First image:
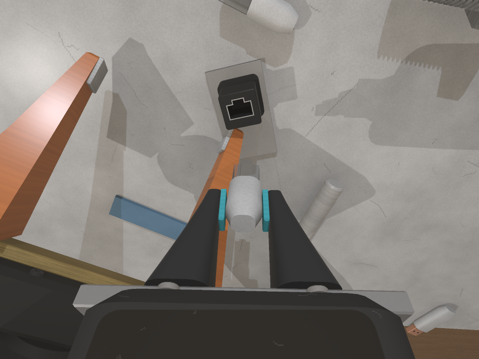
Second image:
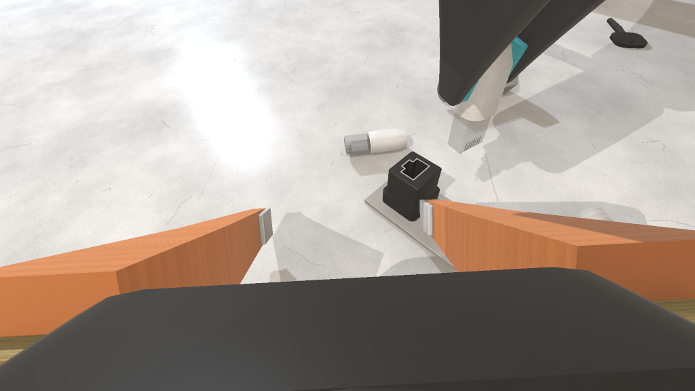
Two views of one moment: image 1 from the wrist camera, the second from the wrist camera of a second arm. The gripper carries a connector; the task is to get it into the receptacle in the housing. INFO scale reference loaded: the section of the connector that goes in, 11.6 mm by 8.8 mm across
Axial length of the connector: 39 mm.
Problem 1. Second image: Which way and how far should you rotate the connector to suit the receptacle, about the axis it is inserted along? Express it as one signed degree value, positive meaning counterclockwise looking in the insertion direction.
+13°

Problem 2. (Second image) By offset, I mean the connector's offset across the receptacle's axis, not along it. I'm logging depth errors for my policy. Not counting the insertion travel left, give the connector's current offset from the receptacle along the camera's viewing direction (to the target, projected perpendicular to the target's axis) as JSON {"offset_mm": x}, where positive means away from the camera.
{"offset_mm": -9}

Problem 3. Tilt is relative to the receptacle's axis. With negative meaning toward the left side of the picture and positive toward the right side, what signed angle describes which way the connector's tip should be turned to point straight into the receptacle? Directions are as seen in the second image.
-2°

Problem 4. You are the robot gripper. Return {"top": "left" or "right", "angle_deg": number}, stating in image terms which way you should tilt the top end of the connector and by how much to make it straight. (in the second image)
{"top": "right", "angle_deg": 2}
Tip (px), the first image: (246, 170)
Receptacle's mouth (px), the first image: (240, 110)
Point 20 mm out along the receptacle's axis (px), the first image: (238, 125)
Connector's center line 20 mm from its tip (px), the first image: (244, 194)
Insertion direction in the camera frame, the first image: [0.03, -0.55, 0.83]
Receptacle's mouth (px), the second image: (415, 169)
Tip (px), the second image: (464, 143)
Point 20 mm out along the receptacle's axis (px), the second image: (421, 137)
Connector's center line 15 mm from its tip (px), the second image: (474, 110)
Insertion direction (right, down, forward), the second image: [0.04, 0.63, 0.78]
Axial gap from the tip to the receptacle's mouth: 28 mm
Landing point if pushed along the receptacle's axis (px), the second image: (449, 190)
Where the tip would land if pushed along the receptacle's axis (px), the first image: (247, 144)
